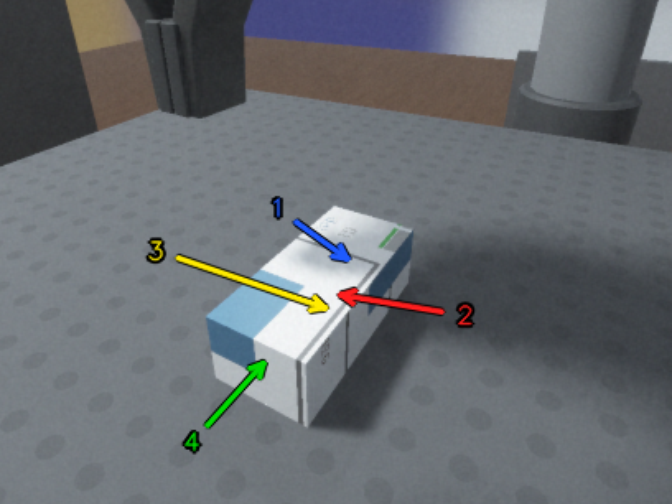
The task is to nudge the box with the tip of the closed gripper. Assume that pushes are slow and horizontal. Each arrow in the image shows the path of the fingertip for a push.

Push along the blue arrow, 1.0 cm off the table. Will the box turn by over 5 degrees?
Yes.
